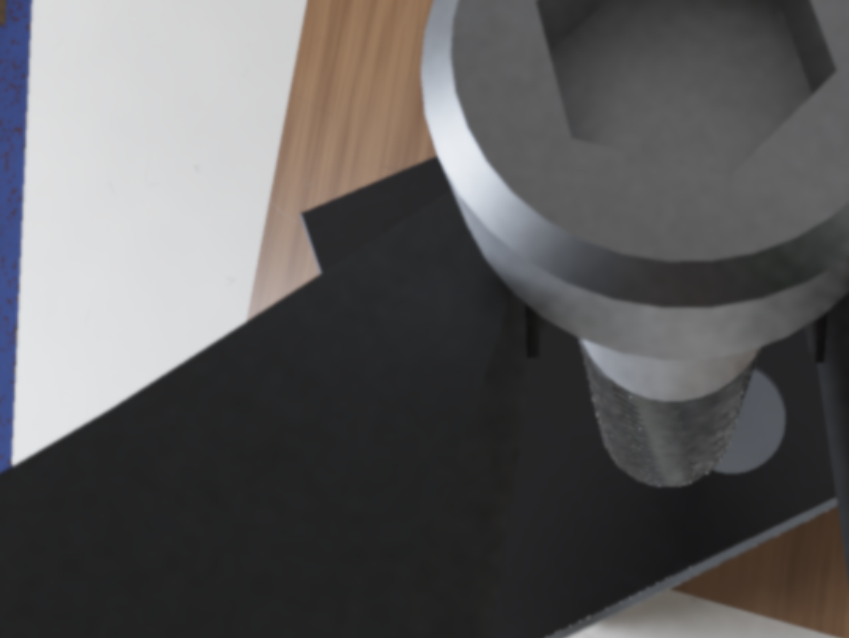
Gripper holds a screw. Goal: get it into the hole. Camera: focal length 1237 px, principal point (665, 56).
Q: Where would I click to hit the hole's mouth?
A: (731, 415)
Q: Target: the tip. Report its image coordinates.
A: (667, 418)
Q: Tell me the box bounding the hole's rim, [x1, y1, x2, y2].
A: [676, 359, 785, 473]
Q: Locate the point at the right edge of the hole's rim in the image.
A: (785, 415)
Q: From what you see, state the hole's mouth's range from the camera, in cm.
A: 24.3 cm
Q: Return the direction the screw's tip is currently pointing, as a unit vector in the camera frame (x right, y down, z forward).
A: [-0.01, 0.44, 0.90]
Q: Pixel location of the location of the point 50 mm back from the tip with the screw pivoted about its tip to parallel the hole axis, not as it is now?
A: (654, 360)
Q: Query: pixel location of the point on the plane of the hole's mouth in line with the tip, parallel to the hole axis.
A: (675, 455)
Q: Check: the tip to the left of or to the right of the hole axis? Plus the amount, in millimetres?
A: left, 10.5 mm
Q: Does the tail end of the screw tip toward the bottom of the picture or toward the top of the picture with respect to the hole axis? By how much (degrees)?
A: up, 3 deg
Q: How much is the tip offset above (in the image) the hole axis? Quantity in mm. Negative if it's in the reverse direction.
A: -7.1
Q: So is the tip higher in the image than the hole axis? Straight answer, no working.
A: no
